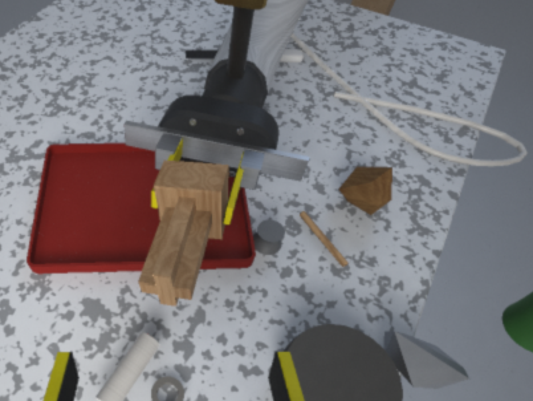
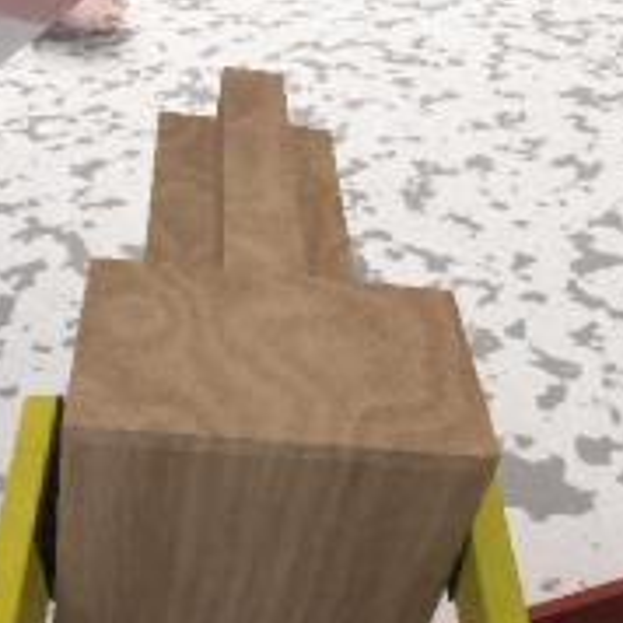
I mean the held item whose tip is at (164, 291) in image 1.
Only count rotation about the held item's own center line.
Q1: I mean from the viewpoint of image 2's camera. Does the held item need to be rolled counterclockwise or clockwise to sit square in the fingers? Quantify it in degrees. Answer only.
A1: counterclockwise, 8°
